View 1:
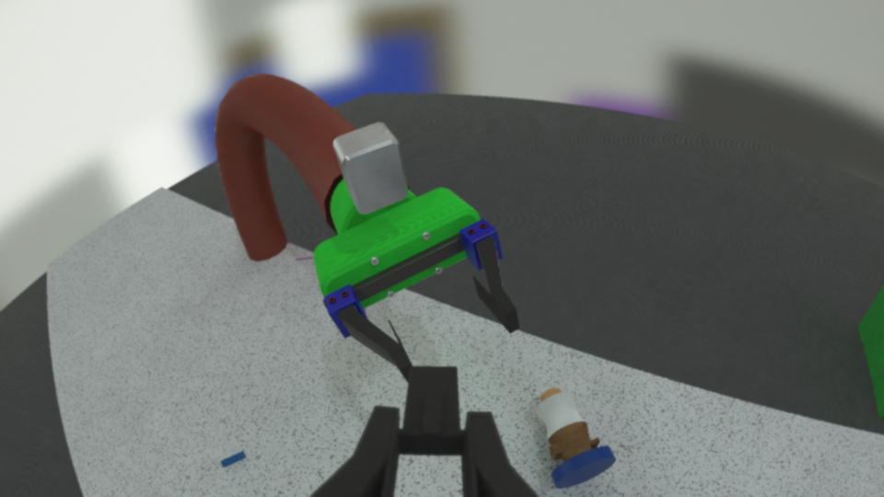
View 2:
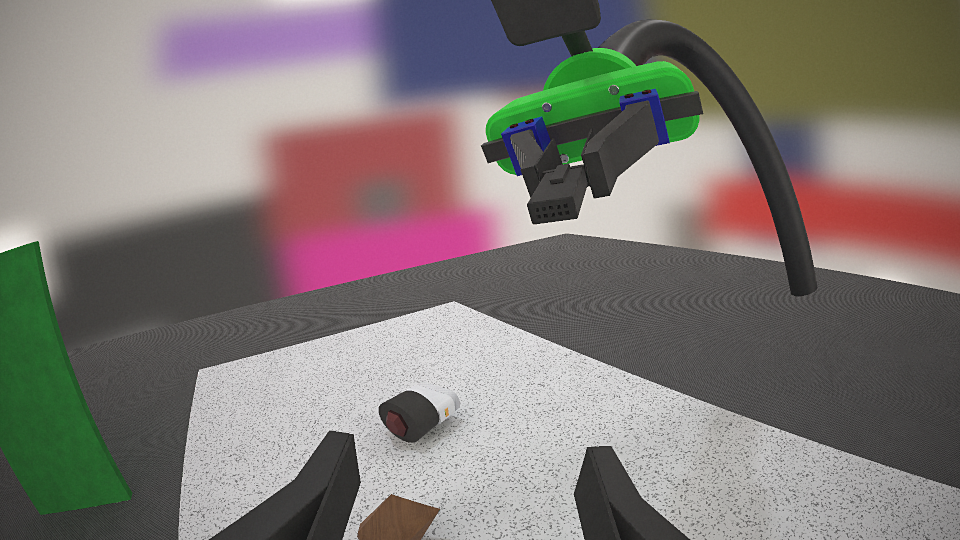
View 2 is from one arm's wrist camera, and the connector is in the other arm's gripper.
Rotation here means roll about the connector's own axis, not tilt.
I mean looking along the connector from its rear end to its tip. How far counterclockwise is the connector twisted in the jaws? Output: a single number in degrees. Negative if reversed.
3
